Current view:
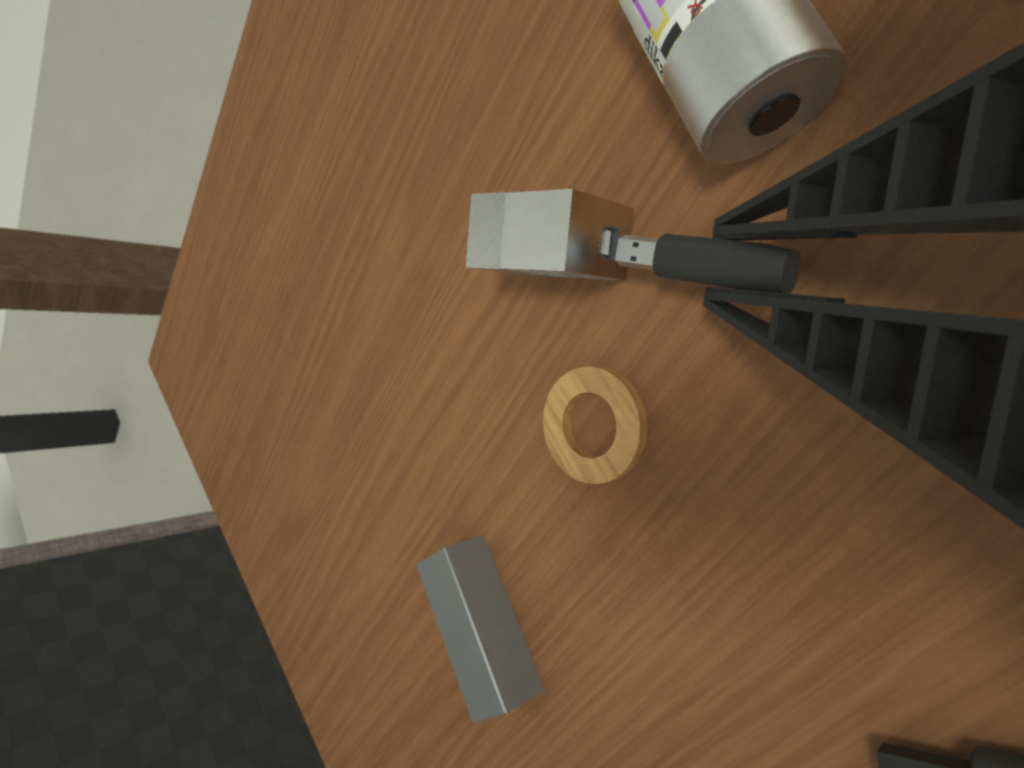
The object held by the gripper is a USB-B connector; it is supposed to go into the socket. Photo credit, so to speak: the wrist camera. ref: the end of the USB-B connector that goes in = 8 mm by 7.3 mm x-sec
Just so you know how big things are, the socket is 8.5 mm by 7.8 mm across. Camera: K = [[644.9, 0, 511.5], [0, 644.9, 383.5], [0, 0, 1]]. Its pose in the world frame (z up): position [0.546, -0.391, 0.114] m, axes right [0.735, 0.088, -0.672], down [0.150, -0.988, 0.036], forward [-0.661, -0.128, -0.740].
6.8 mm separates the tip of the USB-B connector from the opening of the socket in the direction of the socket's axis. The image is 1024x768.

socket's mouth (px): (609, 242)
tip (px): (623, 250)
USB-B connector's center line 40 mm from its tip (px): (773, 269)
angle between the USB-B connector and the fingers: 28°
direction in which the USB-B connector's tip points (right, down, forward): [-0.72, -0.24, 0.65]
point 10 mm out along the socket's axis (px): (641, 242)
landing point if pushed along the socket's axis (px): (602, 250)
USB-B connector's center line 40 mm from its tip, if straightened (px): (776, 253)
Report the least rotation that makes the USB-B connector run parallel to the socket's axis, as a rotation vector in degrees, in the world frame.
[0, 0, 5]
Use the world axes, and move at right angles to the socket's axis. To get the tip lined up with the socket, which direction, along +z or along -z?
-z
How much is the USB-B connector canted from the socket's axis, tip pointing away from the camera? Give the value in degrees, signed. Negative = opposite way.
1
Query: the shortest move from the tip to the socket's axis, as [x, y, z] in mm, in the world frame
[0.0, 2.4, -3.0]
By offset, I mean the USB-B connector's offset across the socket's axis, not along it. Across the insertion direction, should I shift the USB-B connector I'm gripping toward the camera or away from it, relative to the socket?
I should shift it away from the camera.
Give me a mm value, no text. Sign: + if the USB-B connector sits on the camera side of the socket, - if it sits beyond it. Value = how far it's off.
3
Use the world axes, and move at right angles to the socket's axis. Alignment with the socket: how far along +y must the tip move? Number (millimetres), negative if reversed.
2
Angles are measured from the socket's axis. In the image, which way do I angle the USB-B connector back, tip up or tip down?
Tip down
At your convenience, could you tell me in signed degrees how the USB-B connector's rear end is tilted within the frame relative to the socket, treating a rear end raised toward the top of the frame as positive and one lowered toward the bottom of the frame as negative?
-5°
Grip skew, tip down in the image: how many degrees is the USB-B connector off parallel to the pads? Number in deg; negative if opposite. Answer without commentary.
-4
